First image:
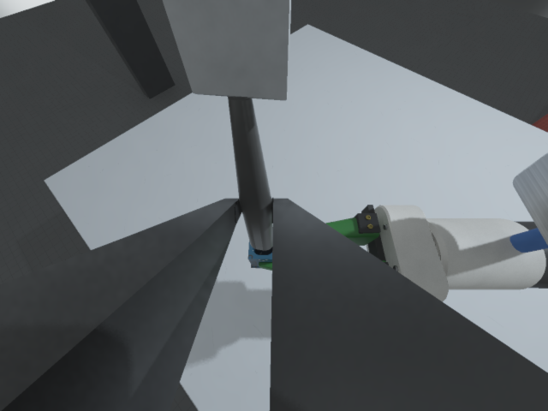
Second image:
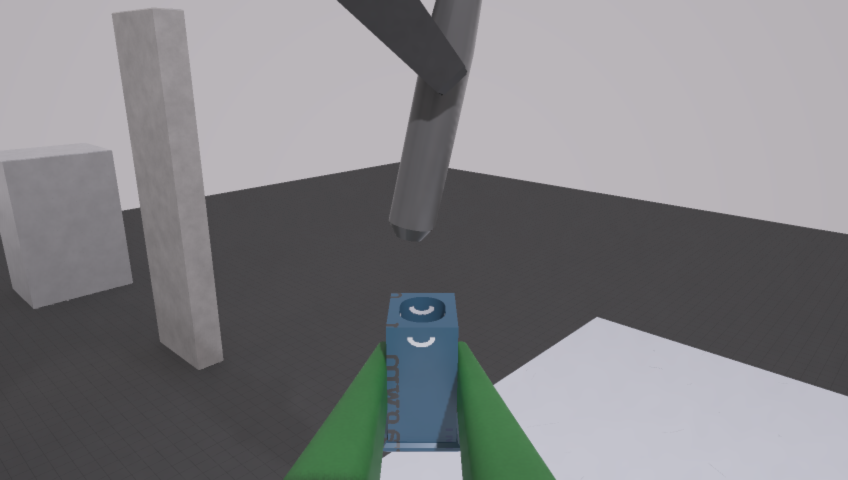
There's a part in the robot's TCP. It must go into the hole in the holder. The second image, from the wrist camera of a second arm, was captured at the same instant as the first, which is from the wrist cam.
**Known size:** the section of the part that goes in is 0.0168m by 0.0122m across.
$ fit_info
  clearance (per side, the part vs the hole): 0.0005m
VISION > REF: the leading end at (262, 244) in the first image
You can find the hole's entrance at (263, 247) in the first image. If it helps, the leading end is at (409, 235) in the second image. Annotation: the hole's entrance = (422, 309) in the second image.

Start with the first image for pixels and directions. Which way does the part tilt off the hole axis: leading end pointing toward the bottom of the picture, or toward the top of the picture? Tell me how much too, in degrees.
down, 11.9°
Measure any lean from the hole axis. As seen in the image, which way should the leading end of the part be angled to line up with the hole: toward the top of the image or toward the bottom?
top
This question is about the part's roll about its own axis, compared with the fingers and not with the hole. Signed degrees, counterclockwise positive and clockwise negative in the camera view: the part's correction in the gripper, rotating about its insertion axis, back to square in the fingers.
11.5°
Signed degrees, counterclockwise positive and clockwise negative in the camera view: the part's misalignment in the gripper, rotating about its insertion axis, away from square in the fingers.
-11.5°
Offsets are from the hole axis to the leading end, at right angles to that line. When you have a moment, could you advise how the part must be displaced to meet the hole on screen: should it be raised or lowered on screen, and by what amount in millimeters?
Raised, 4 mm
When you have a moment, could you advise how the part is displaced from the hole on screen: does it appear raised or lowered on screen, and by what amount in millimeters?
Lowered, 4 mm
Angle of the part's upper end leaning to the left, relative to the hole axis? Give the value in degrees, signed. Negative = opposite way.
1.3
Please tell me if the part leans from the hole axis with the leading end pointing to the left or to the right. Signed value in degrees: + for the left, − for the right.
-1.3
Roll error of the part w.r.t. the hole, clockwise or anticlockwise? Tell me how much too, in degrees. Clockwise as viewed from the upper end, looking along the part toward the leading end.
clockwise, 11.0°
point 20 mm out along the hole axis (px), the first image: (262, 240)
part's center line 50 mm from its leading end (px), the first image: (255, 200)
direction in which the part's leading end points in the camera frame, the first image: [0.02, 0.61, 0.79]
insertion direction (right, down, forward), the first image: [0.00, 0.43, 0.90]
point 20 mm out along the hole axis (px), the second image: (422, 243)
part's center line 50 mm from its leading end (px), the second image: (449, 50)
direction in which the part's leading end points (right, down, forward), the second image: [-0.21, 0.94, 0.26]
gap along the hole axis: 22 mm
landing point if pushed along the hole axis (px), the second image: (410, 309)
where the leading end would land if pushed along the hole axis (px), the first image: (263, 251)
